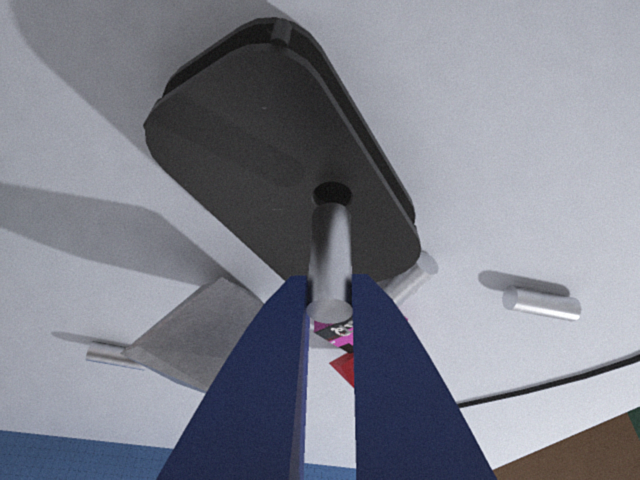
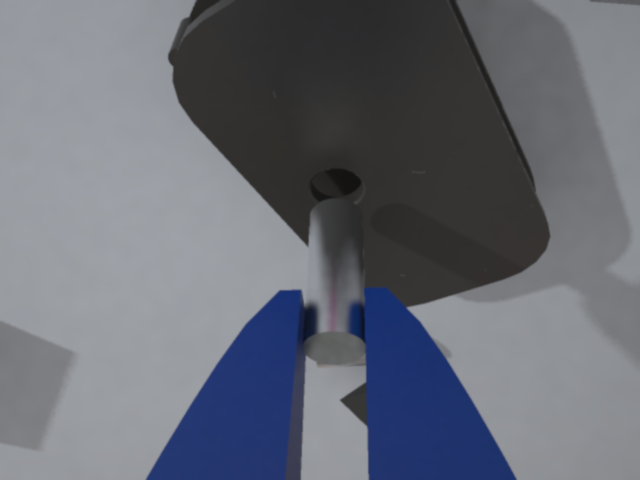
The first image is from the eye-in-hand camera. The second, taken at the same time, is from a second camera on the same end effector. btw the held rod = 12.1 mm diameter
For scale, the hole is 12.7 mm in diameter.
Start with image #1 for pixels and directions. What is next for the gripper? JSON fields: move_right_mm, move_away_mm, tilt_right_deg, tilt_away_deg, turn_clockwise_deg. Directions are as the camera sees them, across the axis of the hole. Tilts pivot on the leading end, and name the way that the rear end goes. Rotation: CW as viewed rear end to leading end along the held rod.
{"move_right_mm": 0.1, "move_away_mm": 0.0, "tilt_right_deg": 0, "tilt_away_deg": 0, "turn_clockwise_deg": 0}
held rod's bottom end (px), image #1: (331, 216)
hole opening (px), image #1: (331, 197)
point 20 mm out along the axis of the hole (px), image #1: (331, 242)
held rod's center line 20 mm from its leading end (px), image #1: (330, 266)
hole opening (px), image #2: (336, 189)
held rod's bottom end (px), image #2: (336, 217)
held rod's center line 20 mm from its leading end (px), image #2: (335, 286)
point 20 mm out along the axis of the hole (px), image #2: (335, 253)
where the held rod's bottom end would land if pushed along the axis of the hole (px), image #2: (337, 190)
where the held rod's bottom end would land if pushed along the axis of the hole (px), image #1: (331, 197)

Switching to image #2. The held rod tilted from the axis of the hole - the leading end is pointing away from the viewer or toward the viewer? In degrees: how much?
0 degrees
